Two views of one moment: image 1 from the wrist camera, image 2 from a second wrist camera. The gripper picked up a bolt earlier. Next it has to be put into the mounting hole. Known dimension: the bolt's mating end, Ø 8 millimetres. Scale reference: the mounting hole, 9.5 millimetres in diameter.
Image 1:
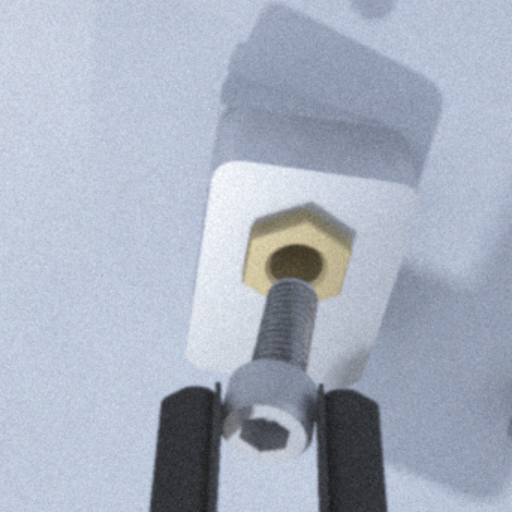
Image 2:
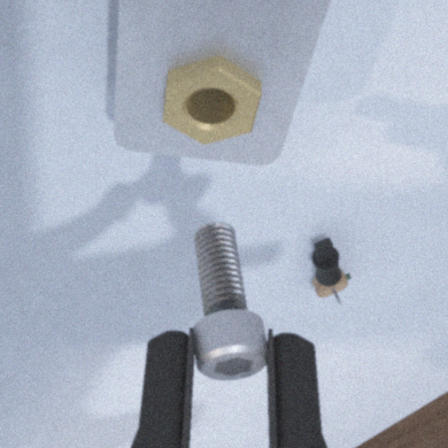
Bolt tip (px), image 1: (292, 297)
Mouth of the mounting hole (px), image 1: (296, 268)
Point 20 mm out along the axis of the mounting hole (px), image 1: (297, 347)
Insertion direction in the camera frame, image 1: [0.05, -0.65, 0.76]
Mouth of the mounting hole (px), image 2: (210, 109)
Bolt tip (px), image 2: (214, 233)
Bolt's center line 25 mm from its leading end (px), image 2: (231, 352)
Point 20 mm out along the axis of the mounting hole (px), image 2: (207, 189)
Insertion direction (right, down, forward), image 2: [0.05, -0.82, 0.57]
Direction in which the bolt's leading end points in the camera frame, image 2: [-0.10, -0.82, 0.56]
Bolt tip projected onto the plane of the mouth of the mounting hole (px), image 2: (216, 151)
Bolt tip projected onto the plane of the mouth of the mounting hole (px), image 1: (291, 214)

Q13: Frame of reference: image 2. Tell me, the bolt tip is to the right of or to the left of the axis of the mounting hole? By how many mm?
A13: Right, 1.5 mm

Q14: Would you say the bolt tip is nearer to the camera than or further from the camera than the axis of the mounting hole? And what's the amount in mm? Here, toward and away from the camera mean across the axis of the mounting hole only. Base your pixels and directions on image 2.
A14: Further, 11.5 mm

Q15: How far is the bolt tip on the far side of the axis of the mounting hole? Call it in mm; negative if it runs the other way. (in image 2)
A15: 11.5

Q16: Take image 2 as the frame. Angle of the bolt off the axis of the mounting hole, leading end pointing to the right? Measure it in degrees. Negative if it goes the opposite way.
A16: -8

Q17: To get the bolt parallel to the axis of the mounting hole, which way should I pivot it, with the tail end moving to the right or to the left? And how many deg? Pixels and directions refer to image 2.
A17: Left, 8°

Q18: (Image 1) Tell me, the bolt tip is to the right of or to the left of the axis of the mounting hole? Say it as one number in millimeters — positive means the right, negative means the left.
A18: -0.6

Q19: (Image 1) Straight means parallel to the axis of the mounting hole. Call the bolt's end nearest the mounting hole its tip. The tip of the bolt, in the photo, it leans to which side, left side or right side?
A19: right

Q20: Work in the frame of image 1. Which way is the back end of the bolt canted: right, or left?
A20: It's canted left.

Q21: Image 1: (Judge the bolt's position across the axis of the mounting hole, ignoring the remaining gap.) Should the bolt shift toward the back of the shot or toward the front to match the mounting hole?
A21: Toward the back

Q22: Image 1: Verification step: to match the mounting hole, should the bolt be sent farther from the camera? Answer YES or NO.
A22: YES
